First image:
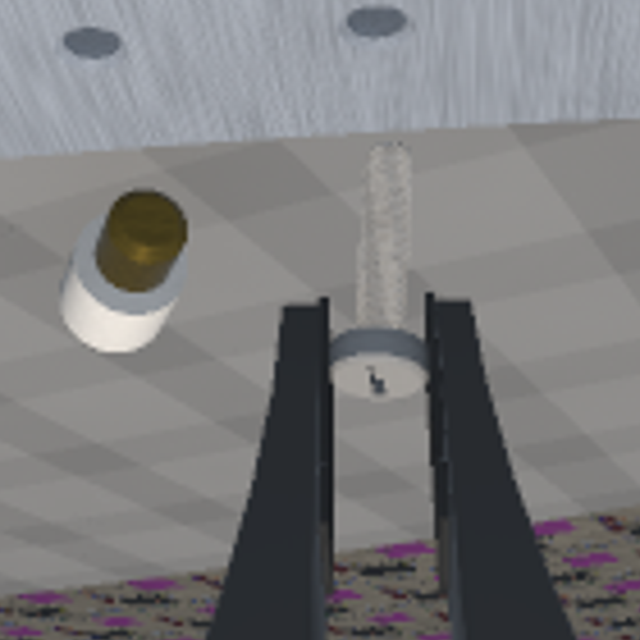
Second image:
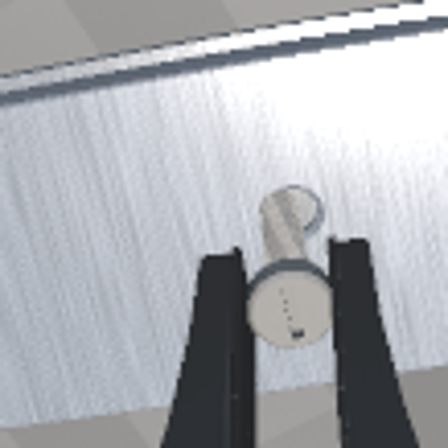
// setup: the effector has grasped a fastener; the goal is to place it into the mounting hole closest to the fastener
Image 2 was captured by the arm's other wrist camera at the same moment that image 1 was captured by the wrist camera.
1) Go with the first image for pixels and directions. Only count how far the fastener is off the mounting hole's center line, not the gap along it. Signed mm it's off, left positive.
-0.7 mm
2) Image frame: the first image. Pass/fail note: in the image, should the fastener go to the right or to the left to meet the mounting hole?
To the left
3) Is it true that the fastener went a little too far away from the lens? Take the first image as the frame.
Yes
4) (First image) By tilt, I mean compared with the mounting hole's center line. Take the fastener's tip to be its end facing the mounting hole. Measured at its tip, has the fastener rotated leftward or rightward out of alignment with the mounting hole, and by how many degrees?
Rightward, 4°
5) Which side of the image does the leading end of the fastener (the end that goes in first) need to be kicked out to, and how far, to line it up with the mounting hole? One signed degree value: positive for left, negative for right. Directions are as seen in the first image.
4°
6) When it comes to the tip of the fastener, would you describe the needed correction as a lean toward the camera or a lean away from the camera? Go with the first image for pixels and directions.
Toward
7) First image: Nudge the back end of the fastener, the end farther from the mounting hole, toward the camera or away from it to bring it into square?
Away from it
